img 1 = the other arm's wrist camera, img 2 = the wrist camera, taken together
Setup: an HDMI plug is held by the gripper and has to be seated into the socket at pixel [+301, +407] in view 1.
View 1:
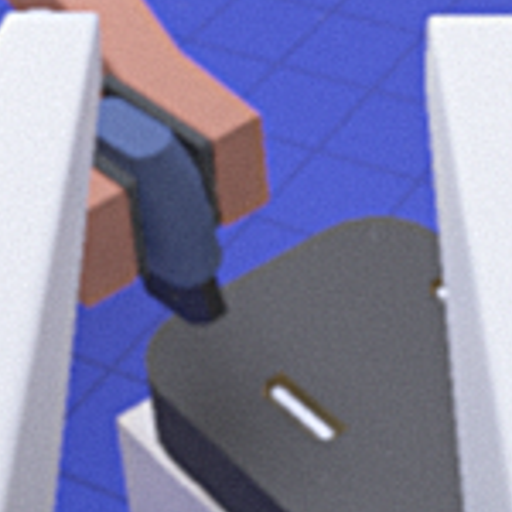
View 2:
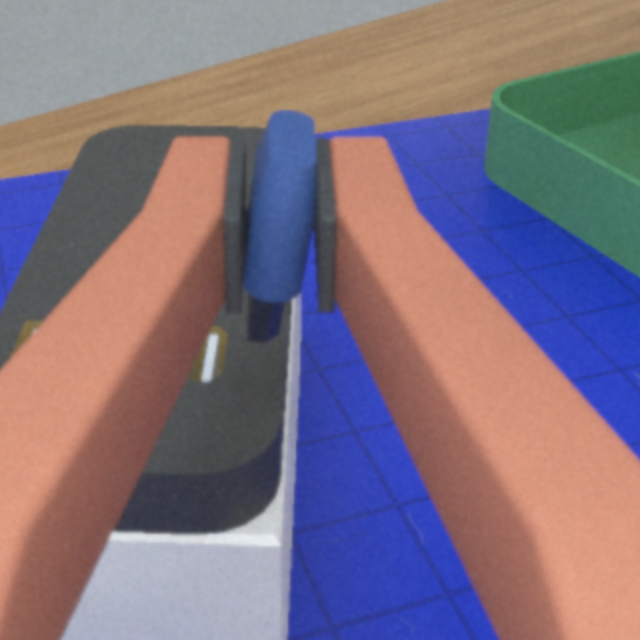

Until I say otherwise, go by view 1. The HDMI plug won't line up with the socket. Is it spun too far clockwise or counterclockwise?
It's spun 3° too far counterclockwise.

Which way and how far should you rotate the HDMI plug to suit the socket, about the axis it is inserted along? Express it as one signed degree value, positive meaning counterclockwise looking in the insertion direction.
-3°

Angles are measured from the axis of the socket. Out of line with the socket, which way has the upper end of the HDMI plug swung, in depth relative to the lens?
Toward the lens

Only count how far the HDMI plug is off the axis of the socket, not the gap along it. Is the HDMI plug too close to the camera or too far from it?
Too far

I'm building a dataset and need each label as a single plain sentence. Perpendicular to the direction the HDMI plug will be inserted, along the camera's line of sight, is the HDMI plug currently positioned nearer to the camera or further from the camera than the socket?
It is positioned further from the camera.

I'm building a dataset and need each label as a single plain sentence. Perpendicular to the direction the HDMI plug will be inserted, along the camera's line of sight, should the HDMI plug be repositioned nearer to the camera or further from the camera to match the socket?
It should be repositioned nearer to the camera.

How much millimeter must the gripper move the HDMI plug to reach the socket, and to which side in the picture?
14 mm to the right

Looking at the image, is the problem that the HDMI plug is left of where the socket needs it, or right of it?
It's left of it.

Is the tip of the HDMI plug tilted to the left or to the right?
The tip is tilted to the right.
